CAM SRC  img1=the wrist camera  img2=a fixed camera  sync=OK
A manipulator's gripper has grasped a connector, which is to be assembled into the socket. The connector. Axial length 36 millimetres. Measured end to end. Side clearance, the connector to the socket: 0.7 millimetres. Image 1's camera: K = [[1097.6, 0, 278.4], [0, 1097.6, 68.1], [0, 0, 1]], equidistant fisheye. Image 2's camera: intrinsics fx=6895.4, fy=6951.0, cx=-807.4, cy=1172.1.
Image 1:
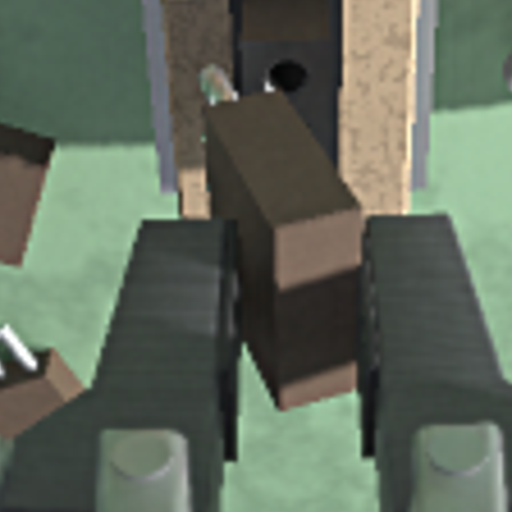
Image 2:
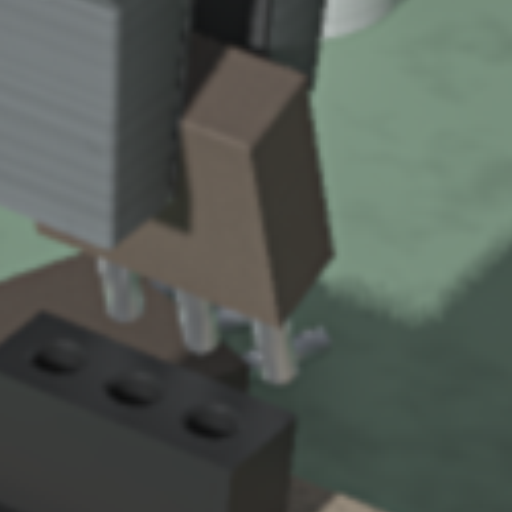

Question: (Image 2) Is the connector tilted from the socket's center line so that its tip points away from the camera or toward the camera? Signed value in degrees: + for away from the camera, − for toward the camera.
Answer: 17
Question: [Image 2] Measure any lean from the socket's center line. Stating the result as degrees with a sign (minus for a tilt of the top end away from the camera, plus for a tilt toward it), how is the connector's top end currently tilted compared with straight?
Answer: +17°
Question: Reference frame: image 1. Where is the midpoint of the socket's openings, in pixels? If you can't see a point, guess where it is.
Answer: (287, 135)
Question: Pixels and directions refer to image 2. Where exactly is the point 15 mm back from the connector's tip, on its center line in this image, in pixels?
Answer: (181, 226)
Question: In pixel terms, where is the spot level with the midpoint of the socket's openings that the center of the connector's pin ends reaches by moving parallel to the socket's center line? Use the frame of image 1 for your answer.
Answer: (214, 129)
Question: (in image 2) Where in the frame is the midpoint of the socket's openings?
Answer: (135, 388)
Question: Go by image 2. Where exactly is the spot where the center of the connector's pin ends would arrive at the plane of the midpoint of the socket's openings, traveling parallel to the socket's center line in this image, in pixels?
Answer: (201, 346)
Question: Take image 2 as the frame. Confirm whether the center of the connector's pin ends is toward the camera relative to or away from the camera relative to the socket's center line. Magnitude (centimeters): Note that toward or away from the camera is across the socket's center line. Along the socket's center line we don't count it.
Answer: away, 0.7 cm
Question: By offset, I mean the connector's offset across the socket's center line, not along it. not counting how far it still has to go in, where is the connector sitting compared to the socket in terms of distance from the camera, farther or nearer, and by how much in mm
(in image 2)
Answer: farther, 7 mm
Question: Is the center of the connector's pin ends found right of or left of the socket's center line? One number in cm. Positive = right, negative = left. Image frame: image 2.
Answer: 0.5
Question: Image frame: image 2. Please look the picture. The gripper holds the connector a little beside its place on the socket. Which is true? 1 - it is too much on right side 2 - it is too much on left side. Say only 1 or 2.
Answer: 1
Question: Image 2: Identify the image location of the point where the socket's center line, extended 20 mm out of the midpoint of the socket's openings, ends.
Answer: (152, 193)
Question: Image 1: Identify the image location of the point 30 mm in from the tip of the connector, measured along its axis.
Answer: (298, 282)
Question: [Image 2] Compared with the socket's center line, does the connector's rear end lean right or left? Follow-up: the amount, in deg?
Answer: left, 10 deg
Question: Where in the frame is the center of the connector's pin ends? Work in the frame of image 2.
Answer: (202, 338)
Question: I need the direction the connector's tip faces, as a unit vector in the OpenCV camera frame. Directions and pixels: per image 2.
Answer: [0.24, 0.55, 0.80]
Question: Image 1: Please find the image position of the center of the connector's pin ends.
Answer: (213, 133)
